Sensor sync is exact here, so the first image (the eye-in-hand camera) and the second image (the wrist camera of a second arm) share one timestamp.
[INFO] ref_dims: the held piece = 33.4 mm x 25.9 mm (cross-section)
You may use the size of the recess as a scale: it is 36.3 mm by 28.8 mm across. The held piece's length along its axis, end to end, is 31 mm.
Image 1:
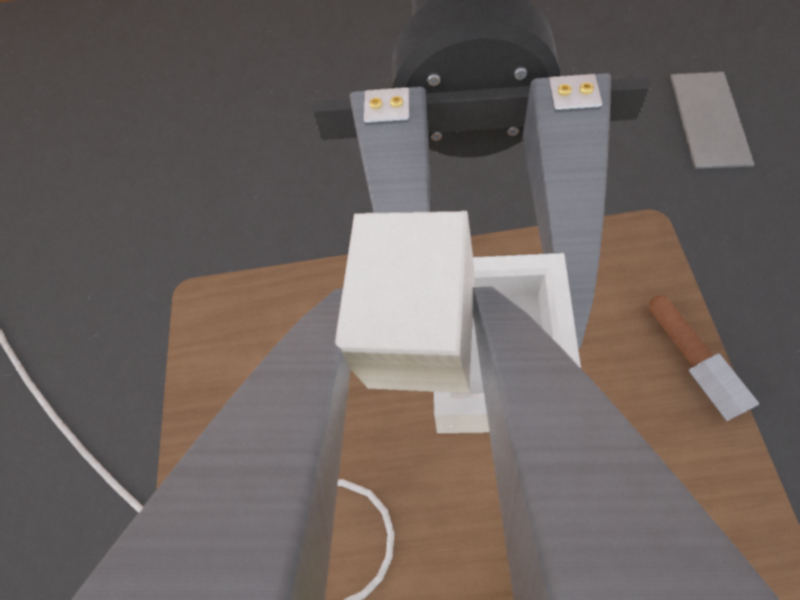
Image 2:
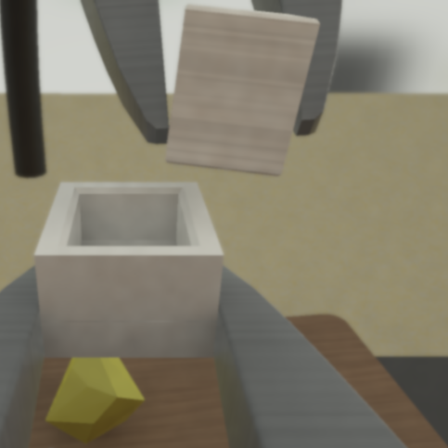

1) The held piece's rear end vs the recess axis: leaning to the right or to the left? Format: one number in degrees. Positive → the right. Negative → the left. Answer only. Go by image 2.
5

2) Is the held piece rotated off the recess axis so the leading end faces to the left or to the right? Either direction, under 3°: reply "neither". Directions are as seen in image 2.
left

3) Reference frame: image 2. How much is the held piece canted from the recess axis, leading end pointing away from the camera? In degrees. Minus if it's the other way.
0

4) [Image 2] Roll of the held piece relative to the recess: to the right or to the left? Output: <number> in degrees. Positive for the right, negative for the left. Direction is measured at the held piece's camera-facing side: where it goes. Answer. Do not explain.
-6

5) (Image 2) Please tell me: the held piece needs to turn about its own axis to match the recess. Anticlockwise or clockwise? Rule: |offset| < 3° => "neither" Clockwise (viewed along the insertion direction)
anticlockwise

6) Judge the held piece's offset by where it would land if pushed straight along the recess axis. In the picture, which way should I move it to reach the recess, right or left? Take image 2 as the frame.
left

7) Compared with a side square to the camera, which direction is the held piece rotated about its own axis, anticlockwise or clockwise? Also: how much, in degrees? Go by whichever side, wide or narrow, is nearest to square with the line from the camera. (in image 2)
anticlockwise, 6°

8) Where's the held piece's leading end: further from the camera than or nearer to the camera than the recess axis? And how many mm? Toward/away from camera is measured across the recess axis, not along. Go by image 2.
further, 6.6 mm

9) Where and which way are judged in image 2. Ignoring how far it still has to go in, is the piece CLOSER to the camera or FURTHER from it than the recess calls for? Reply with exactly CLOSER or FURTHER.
FURTHER

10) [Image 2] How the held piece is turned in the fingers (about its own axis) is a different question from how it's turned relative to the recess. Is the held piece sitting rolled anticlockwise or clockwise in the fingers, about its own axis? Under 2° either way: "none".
clockwise

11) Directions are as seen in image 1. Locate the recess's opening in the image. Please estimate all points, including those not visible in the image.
(502, 330)

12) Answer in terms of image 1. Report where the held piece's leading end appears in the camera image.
(423, 329)

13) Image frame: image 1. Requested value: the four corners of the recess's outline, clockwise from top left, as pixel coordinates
(450, 276), (545, 272), (561, 390), (455, 393)

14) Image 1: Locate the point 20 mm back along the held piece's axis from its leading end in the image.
(410, 298)

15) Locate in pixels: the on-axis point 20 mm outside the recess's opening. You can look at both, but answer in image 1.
(509, 302)

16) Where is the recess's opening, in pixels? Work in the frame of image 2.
(128, 212)

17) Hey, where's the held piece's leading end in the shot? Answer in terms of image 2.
(218, 150)

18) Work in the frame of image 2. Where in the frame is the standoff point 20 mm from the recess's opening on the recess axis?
(128, 134)

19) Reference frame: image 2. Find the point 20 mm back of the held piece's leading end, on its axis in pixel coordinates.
(233, 65)

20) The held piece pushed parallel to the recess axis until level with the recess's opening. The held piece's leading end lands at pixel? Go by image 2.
(213, 206)

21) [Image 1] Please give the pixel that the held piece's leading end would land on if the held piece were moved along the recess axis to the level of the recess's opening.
(425, 347)
